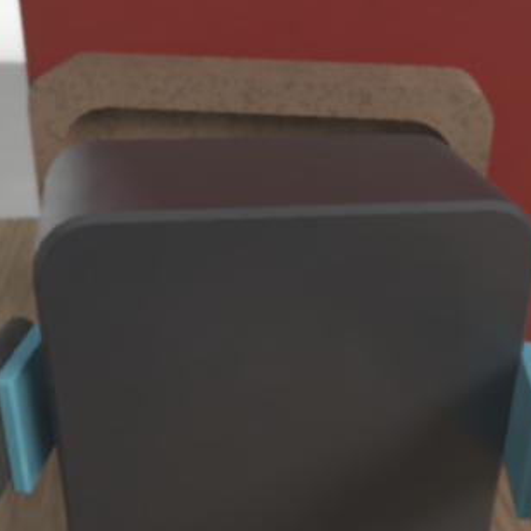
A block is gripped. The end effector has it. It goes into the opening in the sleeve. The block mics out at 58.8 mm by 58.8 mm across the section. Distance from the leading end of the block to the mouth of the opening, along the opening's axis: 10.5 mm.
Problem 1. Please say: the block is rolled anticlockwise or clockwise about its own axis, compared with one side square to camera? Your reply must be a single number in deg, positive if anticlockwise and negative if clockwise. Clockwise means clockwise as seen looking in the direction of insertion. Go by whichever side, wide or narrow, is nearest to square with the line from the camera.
-17
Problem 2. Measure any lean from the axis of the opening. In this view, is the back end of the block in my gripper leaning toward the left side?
No
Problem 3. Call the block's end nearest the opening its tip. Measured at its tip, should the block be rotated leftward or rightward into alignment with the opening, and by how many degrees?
Rightward, 14°
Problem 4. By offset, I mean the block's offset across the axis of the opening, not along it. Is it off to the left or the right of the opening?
right
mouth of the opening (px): [257, 302]
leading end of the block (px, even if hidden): [259, 330]
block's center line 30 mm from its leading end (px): [293, 432]
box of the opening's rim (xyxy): [57, 104, 461, 464]
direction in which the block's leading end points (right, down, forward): [-0.19, -0.54, 0.82]
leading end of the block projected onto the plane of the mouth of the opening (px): [265, 303]
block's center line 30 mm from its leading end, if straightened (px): [237, 429]
